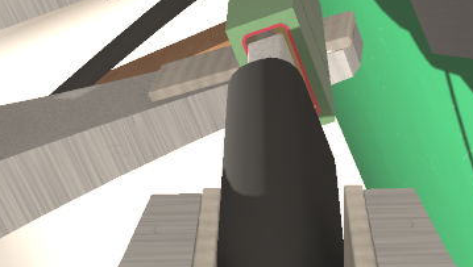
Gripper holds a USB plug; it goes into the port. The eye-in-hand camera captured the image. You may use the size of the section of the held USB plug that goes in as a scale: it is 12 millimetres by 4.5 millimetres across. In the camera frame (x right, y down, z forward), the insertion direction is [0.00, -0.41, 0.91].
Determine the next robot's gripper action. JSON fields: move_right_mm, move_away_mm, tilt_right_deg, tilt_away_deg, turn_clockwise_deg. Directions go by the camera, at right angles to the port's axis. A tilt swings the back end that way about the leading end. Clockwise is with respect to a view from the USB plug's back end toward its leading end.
{"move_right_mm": 0.0, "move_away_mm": 0.0, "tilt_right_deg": 0, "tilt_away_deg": -4, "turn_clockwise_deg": 0}

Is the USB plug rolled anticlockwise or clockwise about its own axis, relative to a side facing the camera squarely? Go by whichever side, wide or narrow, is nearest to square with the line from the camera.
anticlockwise

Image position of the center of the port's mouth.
[281, 76]

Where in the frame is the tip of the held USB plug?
[281, 78]

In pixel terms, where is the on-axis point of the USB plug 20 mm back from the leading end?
[283, 163]

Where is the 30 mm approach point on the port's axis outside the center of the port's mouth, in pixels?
[284, 193]

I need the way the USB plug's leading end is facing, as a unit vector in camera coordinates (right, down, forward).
[0.00, -0.48, 0.88]

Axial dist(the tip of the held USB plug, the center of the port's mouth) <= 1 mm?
yes

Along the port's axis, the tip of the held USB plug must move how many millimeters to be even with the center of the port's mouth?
1 mm

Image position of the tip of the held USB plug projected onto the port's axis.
[281, 78]

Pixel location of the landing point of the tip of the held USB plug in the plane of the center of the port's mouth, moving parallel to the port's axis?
[281, 76]

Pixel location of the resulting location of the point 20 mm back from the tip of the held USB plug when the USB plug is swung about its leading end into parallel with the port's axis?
[283, 151]
